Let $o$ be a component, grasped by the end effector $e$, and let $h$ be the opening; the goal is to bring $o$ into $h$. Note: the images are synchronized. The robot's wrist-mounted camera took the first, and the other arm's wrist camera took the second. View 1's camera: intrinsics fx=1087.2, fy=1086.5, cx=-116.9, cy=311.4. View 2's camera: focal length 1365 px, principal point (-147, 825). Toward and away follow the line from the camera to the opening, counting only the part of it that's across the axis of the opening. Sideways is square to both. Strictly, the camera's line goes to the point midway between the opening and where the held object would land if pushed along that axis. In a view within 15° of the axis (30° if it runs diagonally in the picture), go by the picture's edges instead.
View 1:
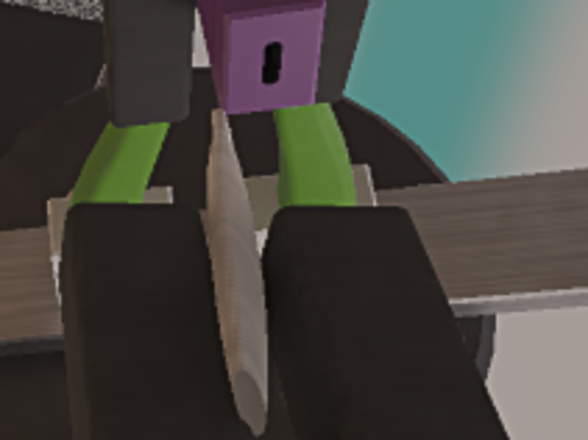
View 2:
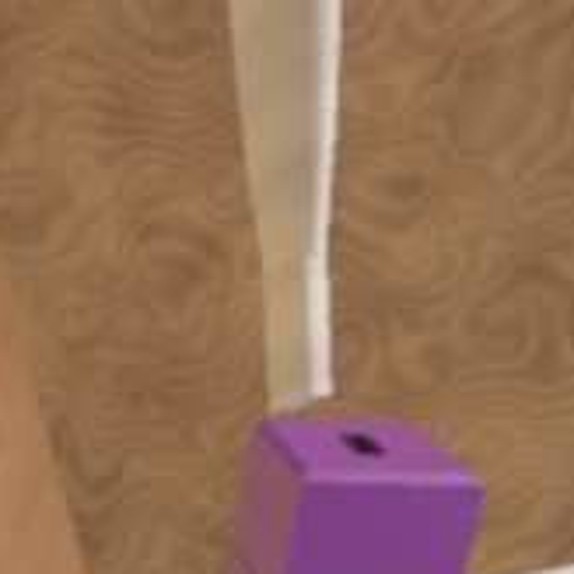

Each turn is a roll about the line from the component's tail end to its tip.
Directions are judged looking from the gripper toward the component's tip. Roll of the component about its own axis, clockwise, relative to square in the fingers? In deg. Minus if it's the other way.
-21
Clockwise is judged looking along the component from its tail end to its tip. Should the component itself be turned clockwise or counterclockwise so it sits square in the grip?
Clockwise
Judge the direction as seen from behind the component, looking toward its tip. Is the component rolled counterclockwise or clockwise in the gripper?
Counterclockwise
